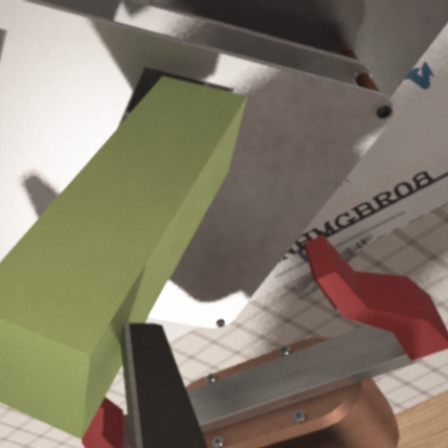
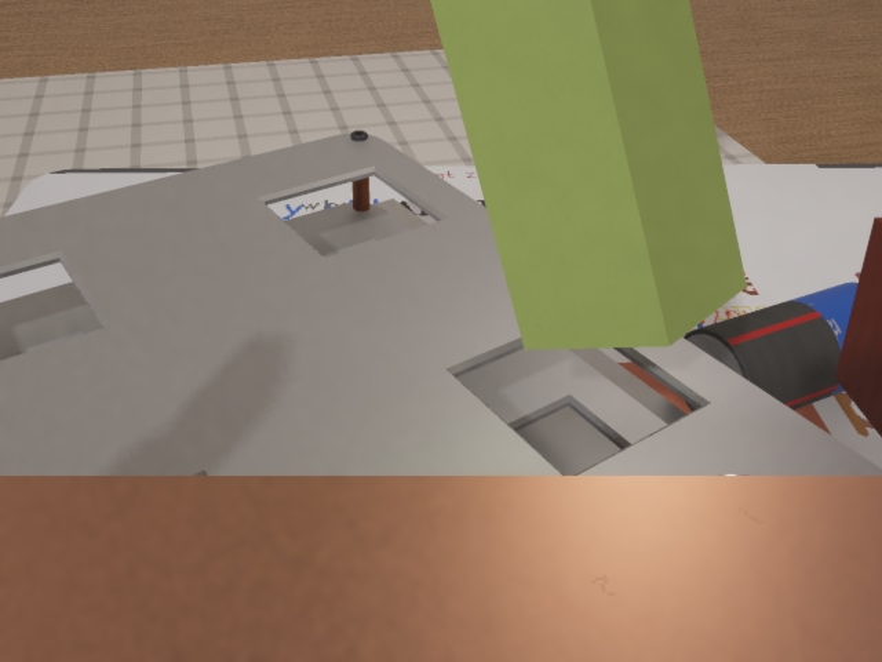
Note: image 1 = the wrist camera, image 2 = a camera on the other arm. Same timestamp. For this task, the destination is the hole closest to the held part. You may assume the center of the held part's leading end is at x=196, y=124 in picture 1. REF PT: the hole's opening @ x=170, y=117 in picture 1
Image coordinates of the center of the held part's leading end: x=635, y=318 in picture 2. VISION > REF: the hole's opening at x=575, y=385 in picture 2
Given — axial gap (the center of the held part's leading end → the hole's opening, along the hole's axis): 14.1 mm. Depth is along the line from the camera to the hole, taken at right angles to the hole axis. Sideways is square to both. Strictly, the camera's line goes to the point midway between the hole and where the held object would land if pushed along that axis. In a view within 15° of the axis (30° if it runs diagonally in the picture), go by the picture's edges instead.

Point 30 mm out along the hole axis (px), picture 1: x=182, y=170
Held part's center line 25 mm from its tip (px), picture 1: x=171, y=159
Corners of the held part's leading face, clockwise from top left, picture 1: x=162, y=76, x=247, y=96, x=228, y=171, x=151, y=149
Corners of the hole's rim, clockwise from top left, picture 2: x=453, y=369, x=581, y=315, x=703, y=402, x=568, y=474
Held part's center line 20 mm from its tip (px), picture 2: x=608, y=205
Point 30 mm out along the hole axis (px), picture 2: x=597, y=240
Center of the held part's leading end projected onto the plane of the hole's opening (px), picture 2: x=623, y=381
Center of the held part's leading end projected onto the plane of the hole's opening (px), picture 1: x=189, y=101
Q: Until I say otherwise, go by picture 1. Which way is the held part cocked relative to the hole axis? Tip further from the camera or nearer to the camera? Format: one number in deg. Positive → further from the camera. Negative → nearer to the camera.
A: 15.7
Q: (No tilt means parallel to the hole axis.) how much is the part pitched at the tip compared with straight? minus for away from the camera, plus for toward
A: -15.7°
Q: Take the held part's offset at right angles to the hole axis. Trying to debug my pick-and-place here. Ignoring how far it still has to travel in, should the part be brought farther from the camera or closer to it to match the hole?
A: Farther
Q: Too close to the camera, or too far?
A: Too close.
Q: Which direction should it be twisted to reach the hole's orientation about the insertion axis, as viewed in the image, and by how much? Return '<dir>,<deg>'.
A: clockwise,15.3
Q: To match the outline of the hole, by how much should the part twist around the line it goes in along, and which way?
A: Clockwise, 15.3°.
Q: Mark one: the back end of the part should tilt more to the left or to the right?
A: right
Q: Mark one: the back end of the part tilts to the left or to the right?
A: left
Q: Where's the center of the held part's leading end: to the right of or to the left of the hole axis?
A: Right
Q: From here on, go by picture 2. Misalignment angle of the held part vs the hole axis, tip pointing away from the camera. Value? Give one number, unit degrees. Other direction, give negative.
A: -17.7
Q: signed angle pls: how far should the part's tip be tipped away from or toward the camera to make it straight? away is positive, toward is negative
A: +17.7°
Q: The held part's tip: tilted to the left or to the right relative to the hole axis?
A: Right
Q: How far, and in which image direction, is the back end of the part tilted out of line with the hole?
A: 22.0° to the left
